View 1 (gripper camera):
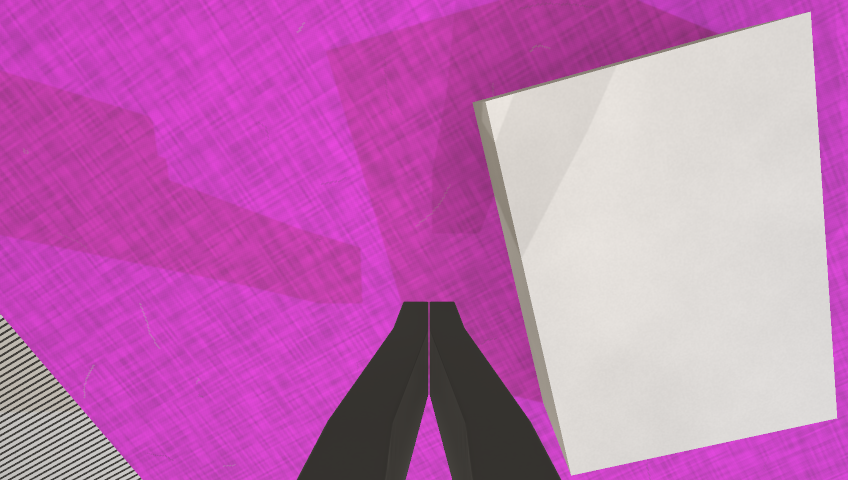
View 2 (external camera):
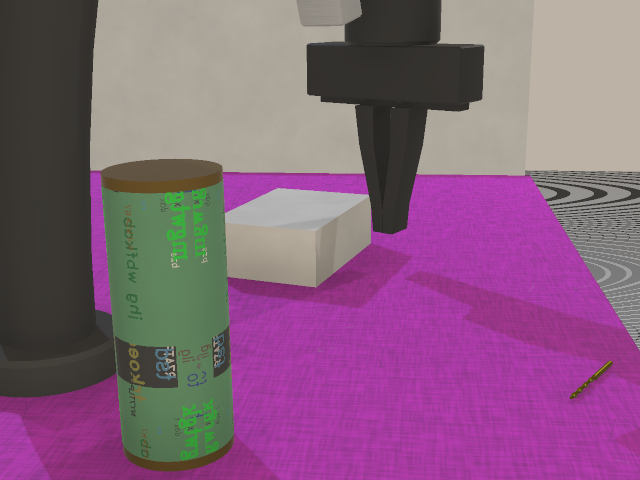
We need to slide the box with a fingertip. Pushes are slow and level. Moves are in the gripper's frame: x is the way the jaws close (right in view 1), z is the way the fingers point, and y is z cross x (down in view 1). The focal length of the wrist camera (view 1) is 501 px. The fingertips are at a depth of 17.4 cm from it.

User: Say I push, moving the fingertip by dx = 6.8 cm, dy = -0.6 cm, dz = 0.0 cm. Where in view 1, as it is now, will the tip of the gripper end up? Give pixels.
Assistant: [627, 317]

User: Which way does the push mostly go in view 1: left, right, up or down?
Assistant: right

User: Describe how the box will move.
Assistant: It slides, and turns counterclockwise by about 15° (seen from above).

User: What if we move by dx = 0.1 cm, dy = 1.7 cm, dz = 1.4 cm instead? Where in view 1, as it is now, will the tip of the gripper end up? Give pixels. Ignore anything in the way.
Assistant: [432, 356]

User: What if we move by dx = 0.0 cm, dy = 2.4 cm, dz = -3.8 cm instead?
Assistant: [428, 469]

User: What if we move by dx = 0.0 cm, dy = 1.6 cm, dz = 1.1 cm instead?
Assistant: [428, 358]

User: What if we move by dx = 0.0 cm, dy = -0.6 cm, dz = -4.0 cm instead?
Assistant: [428, 377]

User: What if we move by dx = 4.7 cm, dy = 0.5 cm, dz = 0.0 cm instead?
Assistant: [562, 346]
